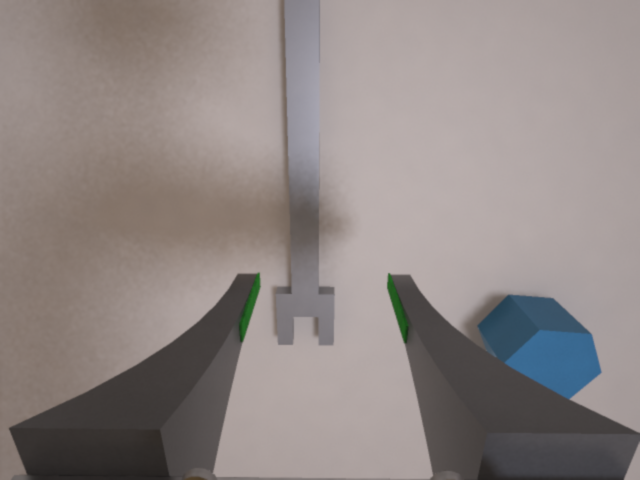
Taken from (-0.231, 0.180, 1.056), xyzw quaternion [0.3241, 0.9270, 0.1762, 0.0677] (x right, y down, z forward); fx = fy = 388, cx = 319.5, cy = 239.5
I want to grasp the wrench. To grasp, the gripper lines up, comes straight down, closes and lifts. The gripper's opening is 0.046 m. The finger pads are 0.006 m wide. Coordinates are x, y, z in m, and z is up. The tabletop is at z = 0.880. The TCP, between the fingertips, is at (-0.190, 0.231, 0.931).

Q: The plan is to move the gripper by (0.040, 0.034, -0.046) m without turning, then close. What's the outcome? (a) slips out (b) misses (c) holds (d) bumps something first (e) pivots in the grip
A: c

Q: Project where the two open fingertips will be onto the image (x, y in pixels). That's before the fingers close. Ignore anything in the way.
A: (260, 326) and (348, 327)

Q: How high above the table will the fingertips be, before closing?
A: 0.004 m
